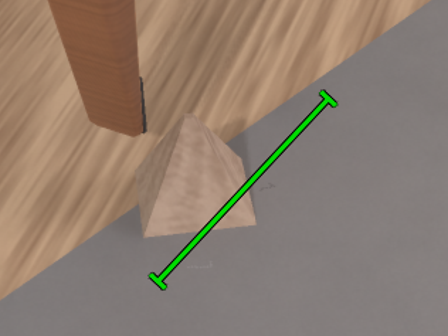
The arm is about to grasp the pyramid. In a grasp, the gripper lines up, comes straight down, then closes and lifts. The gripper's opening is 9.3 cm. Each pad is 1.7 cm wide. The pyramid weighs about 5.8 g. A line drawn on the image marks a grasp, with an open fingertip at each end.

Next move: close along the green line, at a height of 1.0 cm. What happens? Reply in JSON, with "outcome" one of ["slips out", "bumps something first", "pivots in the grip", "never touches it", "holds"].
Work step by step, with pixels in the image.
Open fingertips: (157, 281) and (328, 98)
Way in: clear.
The fingers overlap it by 0.7 cm from their tips.
They meet a corner or a slope.
That's too steep for friction to hold.
Answer: {"outcome": "slips out"}
